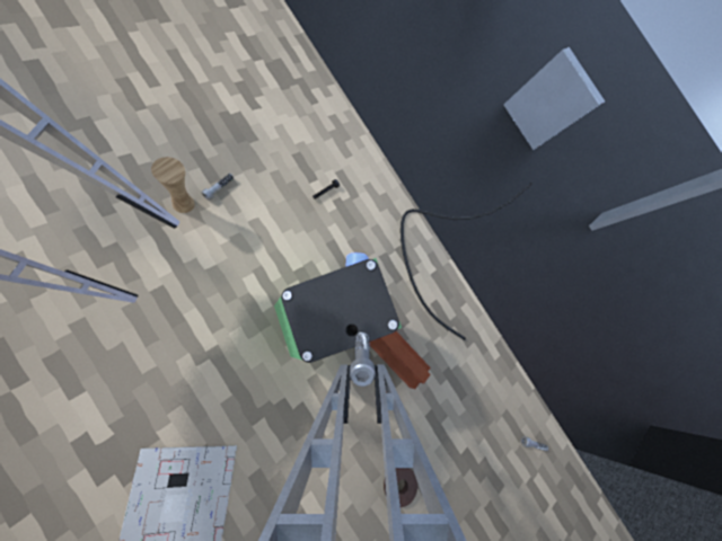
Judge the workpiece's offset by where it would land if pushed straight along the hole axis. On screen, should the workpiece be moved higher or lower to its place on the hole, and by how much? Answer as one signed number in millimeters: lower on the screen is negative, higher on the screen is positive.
+2 mm

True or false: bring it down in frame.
False

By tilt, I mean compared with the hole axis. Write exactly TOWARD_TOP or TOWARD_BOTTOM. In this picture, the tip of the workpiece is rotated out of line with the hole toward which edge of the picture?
TOWARD_TOP

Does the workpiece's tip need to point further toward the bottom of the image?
Yes

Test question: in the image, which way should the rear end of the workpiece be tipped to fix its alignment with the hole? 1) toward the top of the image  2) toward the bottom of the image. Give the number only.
1

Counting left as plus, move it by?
8 mm

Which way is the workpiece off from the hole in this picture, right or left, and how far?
Right, 8 mm
